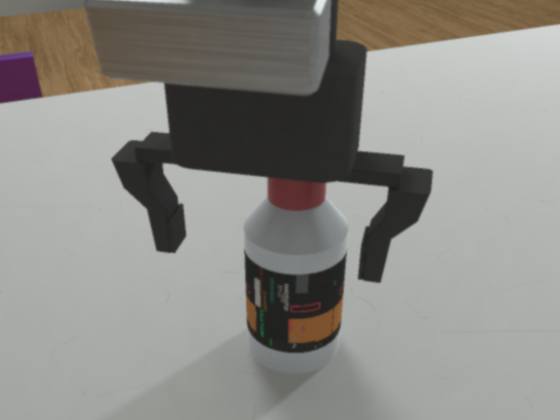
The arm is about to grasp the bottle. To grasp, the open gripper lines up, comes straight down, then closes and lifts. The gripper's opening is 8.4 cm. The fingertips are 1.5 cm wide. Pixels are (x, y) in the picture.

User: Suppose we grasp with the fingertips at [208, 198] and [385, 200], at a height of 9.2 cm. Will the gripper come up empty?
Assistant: No.
